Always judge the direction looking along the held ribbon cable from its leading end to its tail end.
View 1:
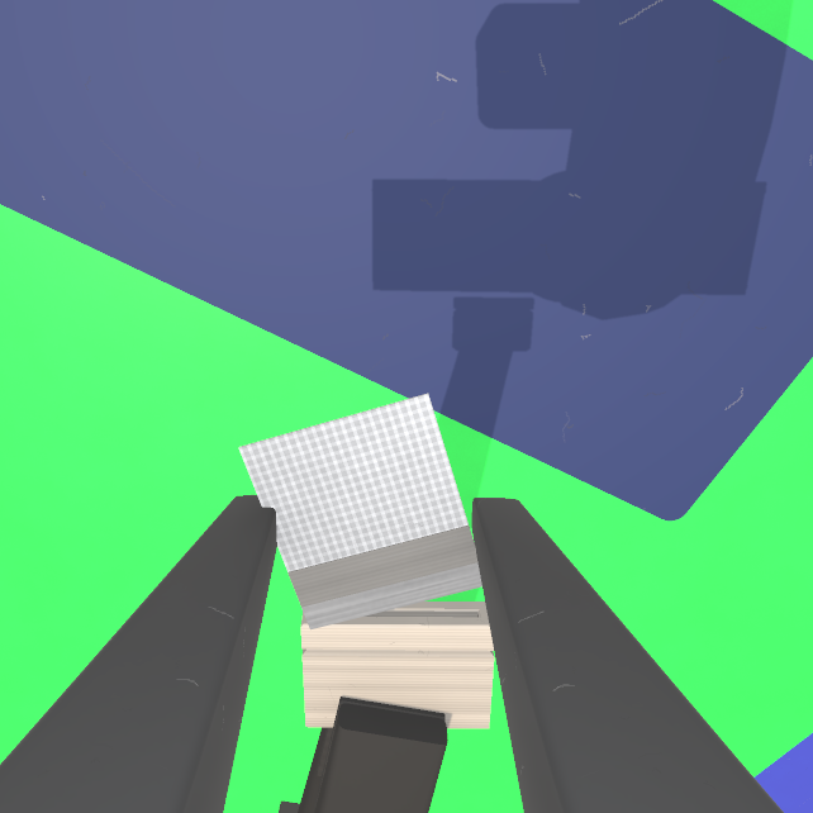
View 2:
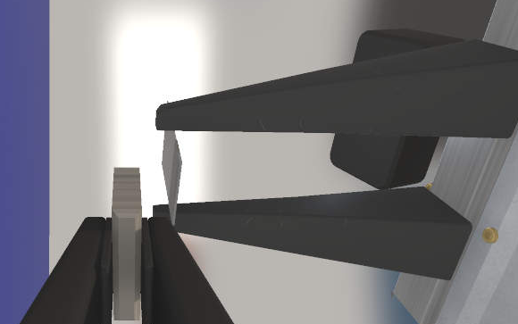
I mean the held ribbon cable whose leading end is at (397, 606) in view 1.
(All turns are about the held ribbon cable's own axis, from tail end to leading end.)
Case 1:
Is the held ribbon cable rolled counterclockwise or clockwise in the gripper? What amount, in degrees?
0.7° counterclockwise

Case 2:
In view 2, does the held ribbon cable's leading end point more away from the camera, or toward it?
toward
